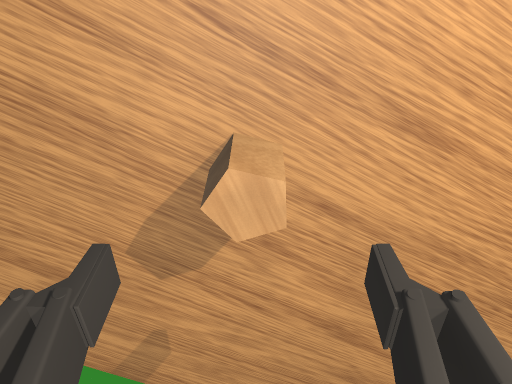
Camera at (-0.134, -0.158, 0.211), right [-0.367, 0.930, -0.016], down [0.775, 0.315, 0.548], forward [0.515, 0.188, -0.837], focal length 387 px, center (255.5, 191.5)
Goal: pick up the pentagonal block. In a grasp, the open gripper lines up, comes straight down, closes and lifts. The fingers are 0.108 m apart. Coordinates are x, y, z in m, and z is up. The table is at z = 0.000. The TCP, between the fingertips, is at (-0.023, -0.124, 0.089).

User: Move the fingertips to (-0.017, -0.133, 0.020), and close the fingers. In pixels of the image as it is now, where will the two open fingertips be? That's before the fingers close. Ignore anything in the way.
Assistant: (135, 182) and (321, 182)

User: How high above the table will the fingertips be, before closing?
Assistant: 0.020 m

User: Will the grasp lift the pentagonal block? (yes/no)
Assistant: yes
